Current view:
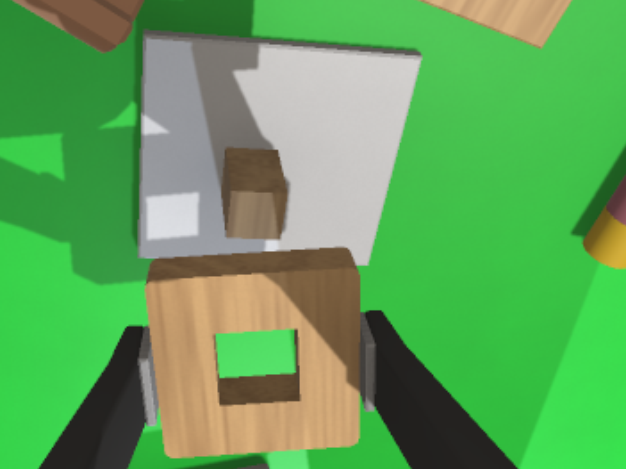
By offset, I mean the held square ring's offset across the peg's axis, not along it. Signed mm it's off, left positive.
5 mm
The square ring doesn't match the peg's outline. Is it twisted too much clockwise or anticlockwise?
anticlockwise
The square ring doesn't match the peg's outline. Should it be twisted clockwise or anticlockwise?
clockwise
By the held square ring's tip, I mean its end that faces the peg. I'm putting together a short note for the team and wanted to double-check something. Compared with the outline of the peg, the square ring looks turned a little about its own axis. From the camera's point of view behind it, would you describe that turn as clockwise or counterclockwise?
Counterclockwise
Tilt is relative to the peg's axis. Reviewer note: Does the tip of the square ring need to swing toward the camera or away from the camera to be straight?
The tip needs to swing 16° toward the camera.
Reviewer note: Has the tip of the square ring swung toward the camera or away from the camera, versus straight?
The tip has swung 16° away from the camera.
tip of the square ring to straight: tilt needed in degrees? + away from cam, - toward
-16°
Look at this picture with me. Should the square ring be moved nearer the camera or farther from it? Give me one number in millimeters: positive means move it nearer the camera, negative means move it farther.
+17 mm
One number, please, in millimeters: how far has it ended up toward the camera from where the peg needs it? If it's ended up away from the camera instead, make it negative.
-17 mm
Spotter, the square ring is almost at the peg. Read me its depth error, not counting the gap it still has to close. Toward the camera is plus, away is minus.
-17 mm
